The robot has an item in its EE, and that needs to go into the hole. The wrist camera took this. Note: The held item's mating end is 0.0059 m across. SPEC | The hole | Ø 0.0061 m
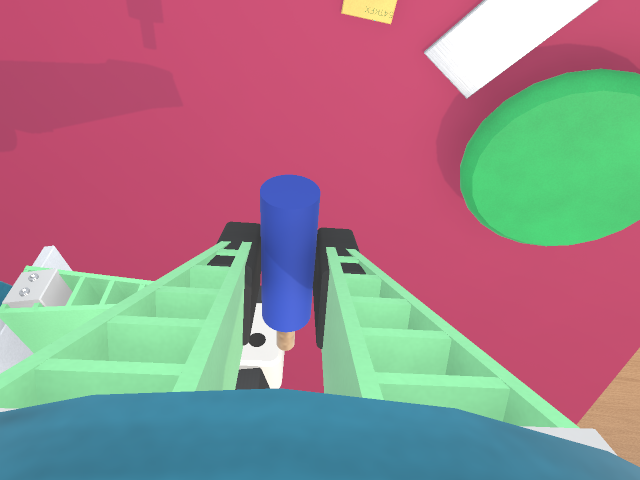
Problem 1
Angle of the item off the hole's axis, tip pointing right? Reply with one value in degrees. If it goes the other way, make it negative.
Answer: 0
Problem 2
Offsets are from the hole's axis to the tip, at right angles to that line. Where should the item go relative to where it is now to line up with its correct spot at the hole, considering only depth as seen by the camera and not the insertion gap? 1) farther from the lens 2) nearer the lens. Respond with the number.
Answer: 1
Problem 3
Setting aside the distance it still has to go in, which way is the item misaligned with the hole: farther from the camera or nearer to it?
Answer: Nearer
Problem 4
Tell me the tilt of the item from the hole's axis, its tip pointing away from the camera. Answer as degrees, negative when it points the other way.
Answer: -2
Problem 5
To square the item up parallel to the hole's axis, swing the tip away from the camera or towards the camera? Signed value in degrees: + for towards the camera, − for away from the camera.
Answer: -2
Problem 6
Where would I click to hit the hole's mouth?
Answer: (257, 339)
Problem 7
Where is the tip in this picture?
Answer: (285, 343)
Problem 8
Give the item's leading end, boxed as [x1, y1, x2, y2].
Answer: [276, 336, 294, 351]
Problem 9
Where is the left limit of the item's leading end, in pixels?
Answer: (276, 344)
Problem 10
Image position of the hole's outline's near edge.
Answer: (256, 347)
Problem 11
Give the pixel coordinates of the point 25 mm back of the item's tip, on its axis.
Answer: (287, 290)
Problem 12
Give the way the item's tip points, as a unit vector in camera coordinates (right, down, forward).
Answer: [-0.07, 0.76, 0.64]
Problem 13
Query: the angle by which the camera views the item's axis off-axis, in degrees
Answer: 38
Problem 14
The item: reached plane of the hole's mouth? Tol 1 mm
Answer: no
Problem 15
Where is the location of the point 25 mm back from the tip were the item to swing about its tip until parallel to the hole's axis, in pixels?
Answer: (286, 293)
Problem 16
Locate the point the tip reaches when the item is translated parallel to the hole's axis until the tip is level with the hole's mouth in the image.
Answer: (285, 359)
